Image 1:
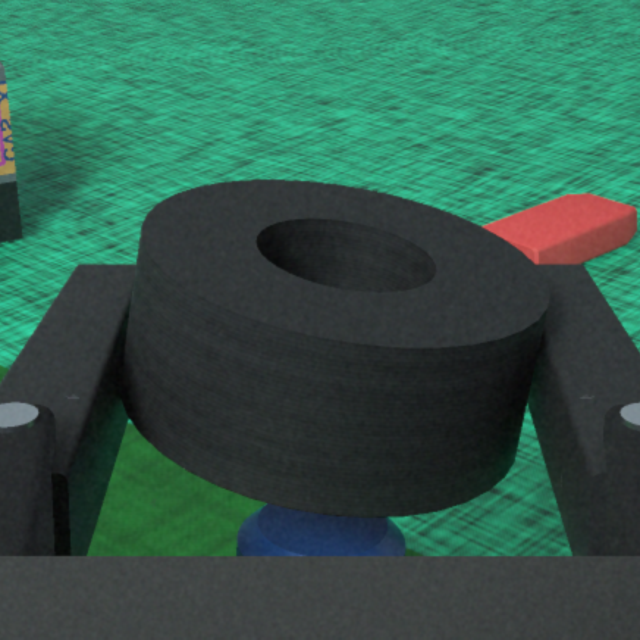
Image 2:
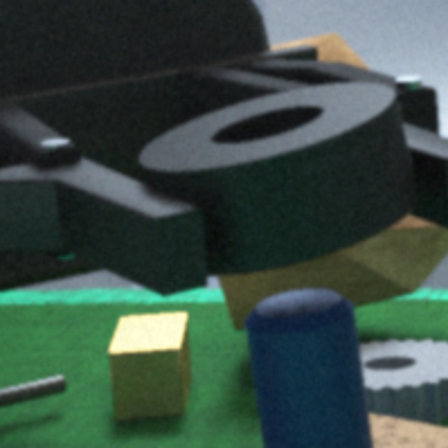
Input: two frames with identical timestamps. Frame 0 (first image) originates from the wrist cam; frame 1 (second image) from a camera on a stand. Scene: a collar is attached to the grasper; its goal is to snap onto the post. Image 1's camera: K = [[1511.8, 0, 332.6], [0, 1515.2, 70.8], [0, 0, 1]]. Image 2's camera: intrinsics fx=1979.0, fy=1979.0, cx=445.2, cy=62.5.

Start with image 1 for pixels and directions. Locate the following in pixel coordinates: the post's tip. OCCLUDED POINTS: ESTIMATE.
[322, 522]

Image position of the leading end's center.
[319, 407]

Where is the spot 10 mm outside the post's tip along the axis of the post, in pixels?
[327, 432]

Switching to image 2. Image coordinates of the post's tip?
[297, 303]

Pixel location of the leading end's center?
[294, 226]

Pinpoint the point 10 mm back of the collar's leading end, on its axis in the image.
[278, 166]

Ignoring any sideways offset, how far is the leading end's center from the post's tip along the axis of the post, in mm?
12.4 mm

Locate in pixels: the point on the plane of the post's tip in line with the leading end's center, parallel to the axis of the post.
[305, 302]

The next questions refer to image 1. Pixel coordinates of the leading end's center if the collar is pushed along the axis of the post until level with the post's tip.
[313, 518]

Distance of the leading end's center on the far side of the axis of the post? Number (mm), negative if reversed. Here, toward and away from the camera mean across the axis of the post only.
0.6

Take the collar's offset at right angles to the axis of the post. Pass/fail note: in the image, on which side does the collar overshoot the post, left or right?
Left

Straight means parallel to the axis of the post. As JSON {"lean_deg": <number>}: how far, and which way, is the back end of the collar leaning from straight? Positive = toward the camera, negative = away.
{"lean_deg": 2}

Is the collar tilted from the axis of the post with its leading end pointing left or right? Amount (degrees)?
6 deg left
